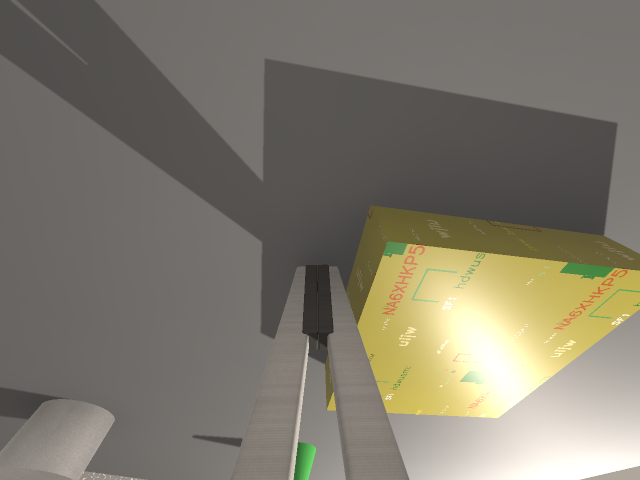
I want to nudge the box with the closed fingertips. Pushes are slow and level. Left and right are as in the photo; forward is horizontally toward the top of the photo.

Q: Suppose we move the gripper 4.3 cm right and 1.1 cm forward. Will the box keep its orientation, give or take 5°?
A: No.
